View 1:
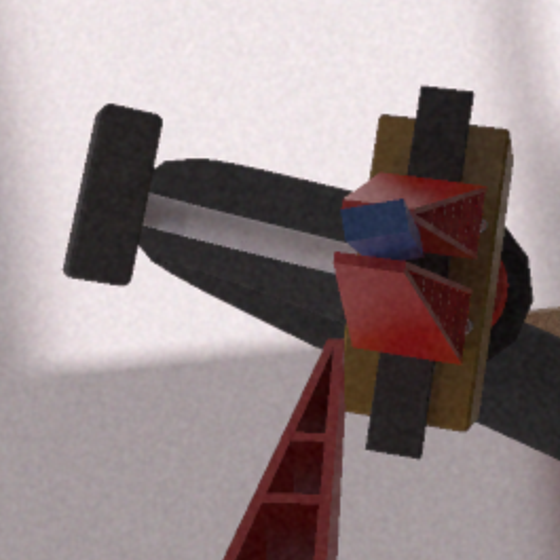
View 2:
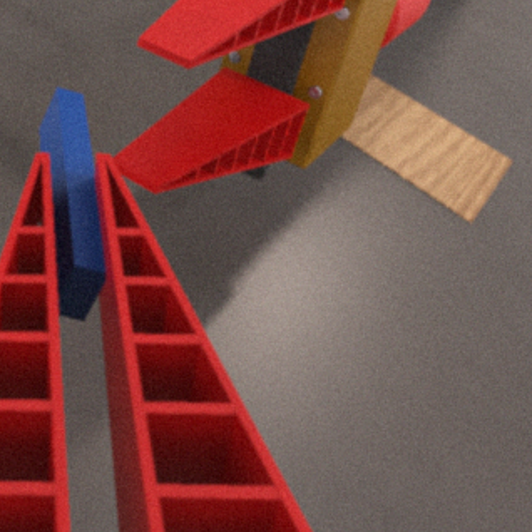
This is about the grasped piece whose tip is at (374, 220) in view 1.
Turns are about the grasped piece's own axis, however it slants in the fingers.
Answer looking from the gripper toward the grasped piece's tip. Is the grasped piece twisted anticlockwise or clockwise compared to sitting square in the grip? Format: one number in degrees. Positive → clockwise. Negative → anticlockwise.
18.1
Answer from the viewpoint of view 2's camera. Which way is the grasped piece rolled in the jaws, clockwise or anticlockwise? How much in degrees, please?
18.1 deg clockwise
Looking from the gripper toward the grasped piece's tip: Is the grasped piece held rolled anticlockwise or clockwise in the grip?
clockwise
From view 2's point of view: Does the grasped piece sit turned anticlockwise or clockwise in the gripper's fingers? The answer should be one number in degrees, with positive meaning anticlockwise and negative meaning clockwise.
-18.1
